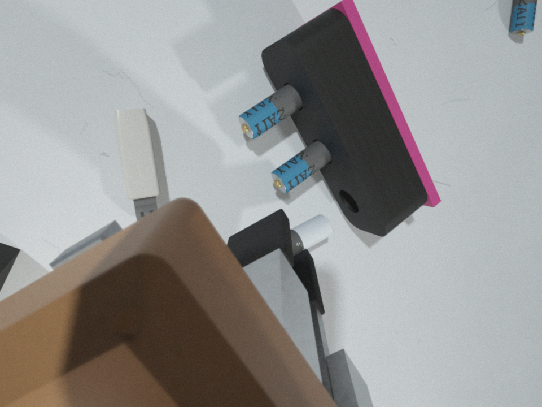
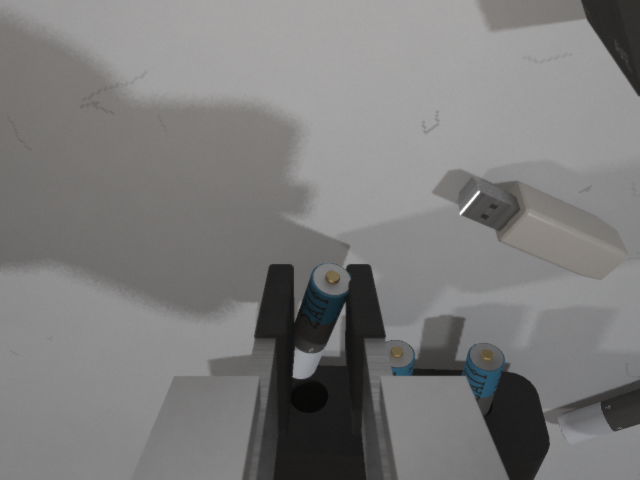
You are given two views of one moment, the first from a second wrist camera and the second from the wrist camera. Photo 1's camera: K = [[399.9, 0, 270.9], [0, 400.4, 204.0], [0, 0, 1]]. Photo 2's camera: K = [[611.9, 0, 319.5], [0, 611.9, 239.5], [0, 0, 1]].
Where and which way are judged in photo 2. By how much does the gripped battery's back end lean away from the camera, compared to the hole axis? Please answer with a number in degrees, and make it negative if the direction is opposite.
-8.2
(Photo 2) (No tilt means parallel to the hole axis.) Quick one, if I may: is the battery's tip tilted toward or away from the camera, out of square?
Away
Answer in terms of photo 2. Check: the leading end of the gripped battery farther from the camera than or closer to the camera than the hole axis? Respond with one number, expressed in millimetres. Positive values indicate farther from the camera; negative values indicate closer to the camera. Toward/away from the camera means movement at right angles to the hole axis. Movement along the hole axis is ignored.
2.2
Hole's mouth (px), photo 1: (348, 201)
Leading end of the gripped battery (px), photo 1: (325, 224)
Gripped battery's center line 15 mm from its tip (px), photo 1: (297, 239)
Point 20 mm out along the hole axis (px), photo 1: (313, 228)
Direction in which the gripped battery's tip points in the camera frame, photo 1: [0.83, -0.40, 0.40]
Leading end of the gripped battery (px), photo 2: (299, 363)
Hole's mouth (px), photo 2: (309, 395)
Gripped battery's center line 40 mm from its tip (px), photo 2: (328, 288)
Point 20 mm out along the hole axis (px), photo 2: (308, 357)
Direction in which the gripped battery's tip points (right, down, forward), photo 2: [-0.21, 0.62, 0.75]
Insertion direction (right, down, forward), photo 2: [0.00, 0.74, 0.68]
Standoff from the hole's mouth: 14.1 mm
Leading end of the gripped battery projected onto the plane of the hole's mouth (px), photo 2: (300, 390)
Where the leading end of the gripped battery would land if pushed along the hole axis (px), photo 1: (349, 206)
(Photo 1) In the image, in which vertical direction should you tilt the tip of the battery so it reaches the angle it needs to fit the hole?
Up
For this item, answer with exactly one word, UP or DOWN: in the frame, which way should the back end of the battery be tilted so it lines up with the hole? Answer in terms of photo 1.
DOWN
